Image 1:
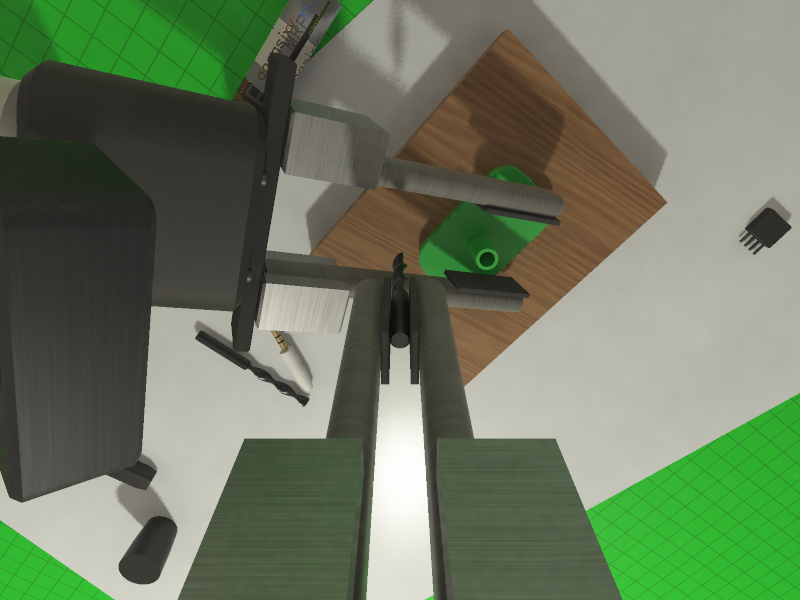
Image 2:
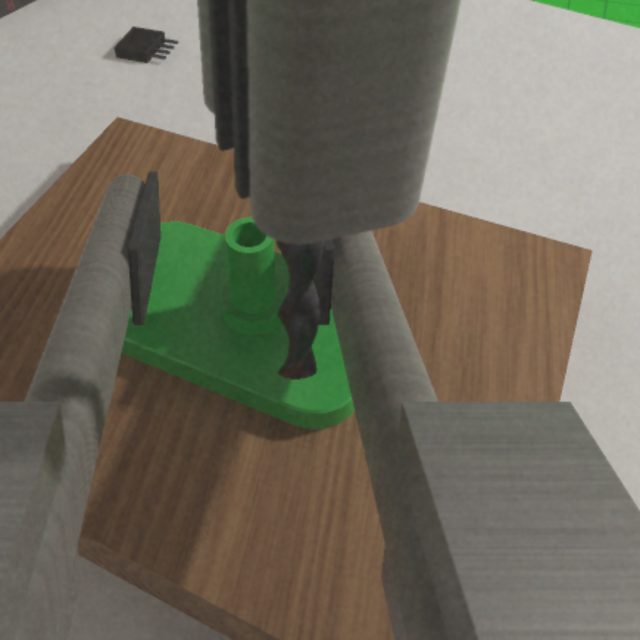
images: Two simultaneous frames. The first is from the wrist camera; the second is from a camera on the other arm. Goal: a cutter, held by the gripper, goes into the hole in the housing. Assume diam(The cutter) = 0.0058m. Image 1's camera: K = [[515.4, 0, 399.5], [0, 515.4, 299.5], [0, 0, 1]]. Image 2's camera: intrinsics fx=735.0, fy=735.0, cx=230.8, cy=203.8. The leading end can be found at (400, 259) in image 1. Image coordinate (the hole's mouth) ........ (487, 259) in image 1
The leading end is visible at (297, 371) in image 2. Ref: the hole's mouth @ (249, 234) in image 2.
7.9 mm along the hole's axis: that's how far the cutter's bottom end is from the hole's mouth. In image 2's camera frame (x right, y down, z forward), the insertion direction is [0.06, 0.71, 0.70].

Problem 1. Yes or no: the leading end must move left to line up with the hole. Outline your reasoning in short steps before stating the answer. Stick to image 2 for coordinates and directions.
Leading end at (297, 371), hole at (249, 234)
Gap along the axis ≈ 7.9 mm
Pushed straight in, it lands at (297, 399)
Its miss has a component of 41.3 px right
Scale that way ≈ 5.76 px/mm
Offset = 41.3 / 5.76 = 7.2 mm
=> yes
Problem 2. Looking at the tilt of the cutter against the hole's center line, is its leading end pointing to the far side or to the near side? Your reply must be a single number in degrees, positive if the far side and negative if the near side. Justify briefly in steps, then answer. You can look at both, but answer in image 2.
If it were straight, the cutter would be seen about 33° from end-on
It's seen about 33° from end-on
Its tail end leans 33 - 33 = 0°
=> 0
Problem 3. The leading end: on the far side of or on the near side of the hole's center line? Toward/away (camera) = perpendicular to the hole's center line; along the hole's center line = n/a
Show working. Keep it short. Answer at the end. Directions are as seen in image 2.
Image 2: leading end at (297, 371), hole at (249, 234)
Image 1: leading end at (400, 259), hole at (487, 259)
Let g be the gap along the axis, d the offset away from image 2's camera, and s the offset to the right in image 2
s ≈ 7.2 mm
In image 2 it looks -20.8 mm out along the axis: 0.68 g + 0.73 d - 0.03 s = -20.8
In image 1 it looks -30.6 mm across the axis (right is positive): 0.72 d - 0.7 s = -30.6
Solving: g = 7.8 mm, d = -35.5 mm
=> near side
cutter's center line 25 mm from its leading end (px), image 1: (400, 281)
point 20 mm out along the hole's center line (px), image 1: (495, 275)
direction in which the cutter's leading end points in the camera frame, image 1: [0.00, -0.39, 0.92]
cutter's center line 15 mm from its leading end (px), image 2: (298, 309)
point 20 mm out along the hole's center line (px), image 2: (244, 155)
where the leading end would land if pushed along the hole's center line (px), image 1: (400, 253)
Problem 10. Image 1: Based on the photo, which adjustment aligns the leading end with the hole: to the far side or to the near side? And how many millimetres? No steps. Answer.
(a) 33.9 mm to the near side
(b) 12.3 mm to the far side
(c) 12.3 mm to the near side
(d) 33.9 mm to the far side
b
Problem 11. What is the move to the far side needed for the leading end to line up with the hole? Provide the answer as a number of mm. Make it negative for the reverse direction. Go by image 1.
12.3
